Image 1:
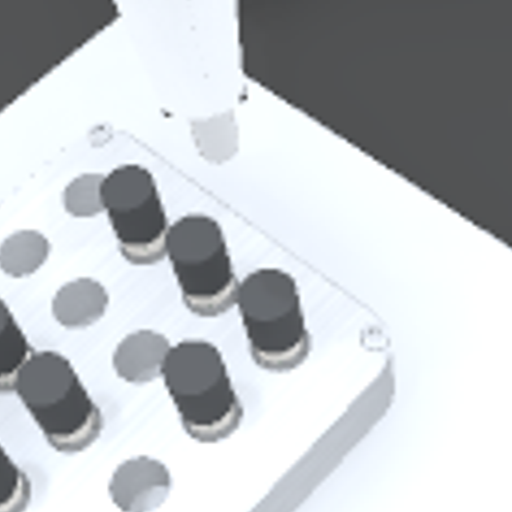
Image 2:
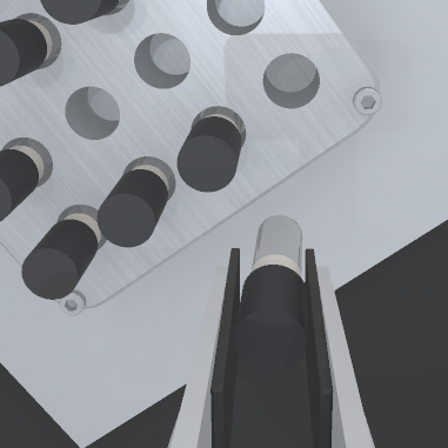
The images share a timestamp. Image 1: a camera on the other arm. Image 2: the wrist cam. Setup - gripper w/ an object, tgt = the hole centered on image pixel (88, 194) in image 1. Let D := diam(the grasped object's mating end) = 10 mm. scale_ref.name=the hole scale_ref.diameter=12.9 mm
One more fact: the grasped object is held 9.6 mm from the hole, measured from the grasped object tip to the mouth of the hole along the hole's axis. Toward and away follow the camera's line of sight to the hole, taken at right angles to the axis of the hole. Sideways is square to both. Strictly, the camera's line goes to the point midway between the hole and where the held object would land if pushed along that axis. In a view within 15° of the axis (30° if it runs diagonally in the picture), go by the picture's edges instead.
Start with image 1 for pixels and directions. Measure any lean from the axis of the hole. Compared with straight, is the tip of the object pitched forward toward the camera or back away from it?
The tip is pitched back away from the camera.
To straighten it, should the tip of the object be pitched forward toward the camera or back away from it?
The tip should be pitched forward toward the camera.
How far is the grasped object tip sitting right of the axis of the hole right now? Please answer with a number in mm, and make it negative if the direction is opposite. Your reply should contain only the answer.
32.1
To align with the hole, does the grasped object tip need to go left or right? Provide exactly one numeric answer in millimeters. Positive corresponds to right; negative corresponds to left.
-32.1
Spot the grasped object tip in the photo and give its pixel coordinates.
[218, 146]
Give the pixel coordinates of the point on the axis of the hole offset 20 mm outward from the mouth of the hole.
[66, 141]
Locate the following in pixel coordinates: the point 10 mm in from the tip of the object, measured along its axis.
[212, 119]
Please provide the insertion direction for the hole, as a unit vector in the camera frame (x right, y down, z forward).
[-0.01, 0.57, 0.82]
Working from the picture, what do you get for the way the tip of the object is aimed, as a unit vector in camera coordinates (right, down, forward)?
[-0.03, 0.54, 0.84]
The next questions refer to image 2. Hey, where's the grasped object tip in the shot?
[280, 233]
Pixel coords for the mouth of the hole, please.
[291, 81]
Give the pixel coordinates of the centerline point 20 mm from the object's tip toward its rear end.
[275, 285]
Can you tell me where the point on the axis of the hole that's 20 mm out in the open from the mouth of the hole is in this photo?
[292, 103]
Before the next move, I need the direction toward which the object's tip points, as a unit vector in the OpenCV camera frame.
[0.07, -0.24, 0.97]
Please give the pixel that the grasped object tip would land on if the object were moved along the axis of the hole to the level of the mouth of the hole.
[280, 214]
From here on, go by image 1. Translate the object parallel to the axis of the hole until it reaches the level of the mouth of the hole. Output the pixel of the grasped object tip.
[225, 172]
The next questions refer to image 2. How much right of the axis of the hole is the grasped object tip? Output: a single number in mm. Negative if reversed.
-2.5
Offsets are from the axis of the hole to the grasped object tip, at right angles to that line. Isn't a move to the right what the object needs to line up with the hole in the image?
Yes
